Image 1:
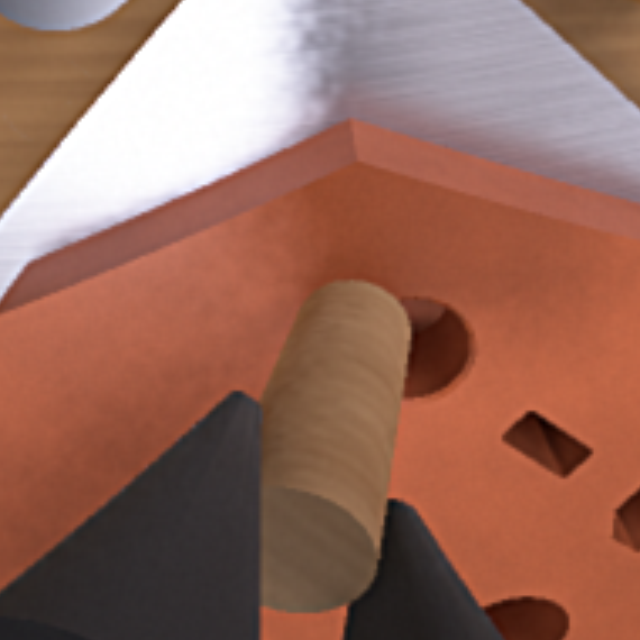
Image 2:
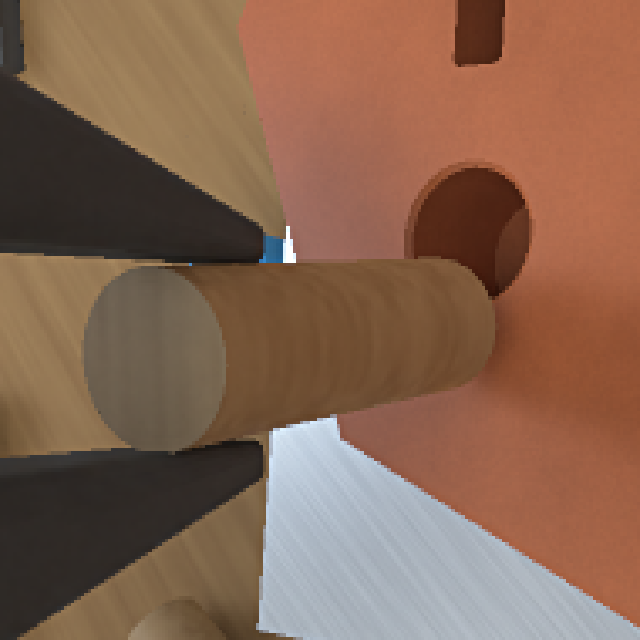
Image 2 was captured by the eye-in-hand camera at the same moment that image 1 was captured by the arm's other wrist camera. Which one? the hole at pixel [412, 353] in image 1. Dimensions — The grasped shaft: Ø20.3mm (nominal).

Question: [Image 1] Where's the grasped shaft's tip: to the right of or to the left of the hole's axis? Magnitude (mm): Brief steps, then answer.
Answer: Tip at (352, 332), hole at (412, 353)
Gap along the axis ≈ 7.7 mm
Pushed straight in, it lands at (350, 312)
Its miss has a component of 54.8 px to the left
Scale that way ≈ 5.42 px/mm
Offset = 54.8 / 5.42 = 10.1 mm
=> Left, 10.1 mm
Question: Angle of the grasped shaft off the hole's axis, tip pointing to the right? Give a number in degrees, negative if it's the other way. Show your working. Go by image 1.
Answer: Tip at (352, 332)
50 mm back along its center line: (304, 499)
If it were straight, that would be at (370, 513)
The difference has a component of 62.3 px to the left
At about 8.04 px/mm, that's 62.3 / 8.04 = 7.7 mm
Its back end leans asin(7.7 / 50) = 9° that way, so its tip points to the right
=> 9
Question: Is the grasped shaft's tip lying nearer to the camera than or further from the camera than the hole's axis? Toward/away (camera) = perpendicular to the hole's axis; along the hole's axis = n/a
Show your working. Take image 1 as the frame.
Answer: Image 1: tip at (352, 332), hole at (412, 353)
Image 2: tip at (436, 324), hole at (466, 235)
Let g be the gap along the axis, d the offset away from image 1's camera, and s the offset to the right in image 1
s ≈ -10.1 mm
In image 1 it looks -5.9 mm out along the axis: 0.51 g + 0.86 d + 0.05 s = -5.9
In image 2 it looks 0.7 mm out along the axis: 0.56 g - 0.36 d + 0.75 s = 0.7
Solving: g = 7.8 mm, d = -10.9 mm
=> Nearer
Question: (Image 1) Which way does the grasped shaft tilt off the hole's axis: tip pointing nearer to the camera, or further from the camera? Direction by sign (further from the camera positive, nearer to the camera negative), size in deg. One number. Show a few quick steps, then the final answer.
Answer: Tip at (352, 332)
50 mm back along its center line: (304, 499)
If it were straight, that would be at (370, 513)
The difference has a component of 19.3 px nearer to the camera
At about 5.81 px/mm, that's 19.3 / 5.81 = 3.3 mm
Its back end leans asin(3.3 / 50) = 4° that way, so its tip points further from the camera
=> 4
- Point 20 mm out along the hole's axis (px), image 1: (425, 410)
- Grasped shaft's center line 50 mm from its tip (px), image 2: (221, 351)
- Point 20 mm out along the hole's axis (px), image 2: (392, 214)
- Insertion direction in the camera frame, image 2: [0.52, 0.08, 0.85]
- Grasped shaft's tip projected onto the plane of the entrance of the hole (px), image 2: (464, 329)
